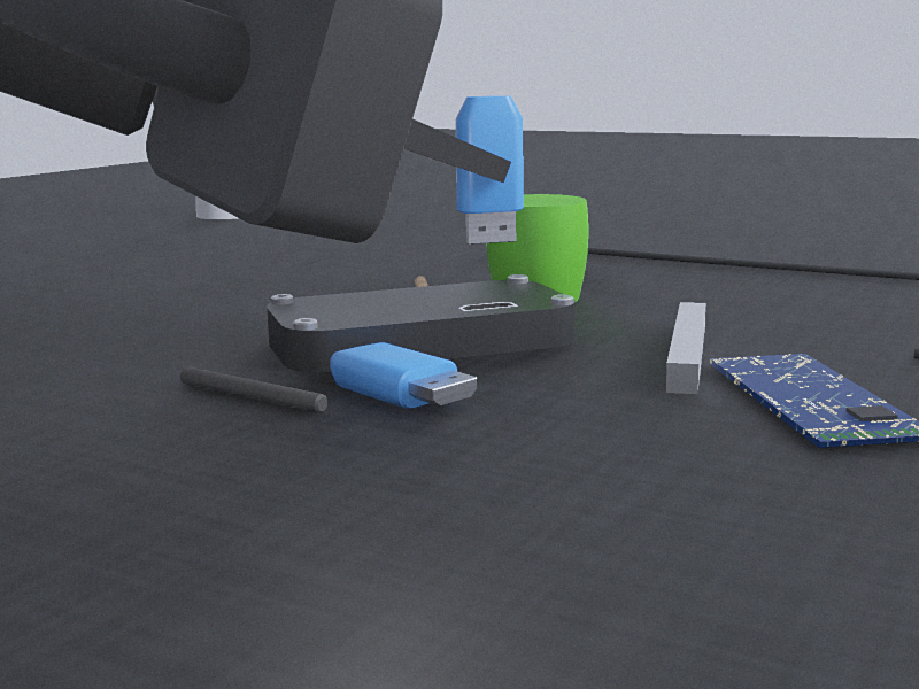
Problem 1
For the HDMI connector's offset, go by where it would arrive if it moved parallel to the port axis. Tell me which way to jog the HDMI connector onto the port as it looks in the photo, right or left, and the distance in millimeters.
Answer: Left, 1.1 millimeters
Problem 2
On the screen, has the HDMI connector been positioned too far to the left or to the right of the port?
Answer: It has been positioned too far to the right.
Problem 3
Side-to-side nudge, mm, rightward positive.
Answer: -1.1 mm
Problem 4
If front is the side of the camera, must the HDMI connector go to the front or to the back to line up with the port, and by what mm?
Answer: To the front, 6.2 mm.
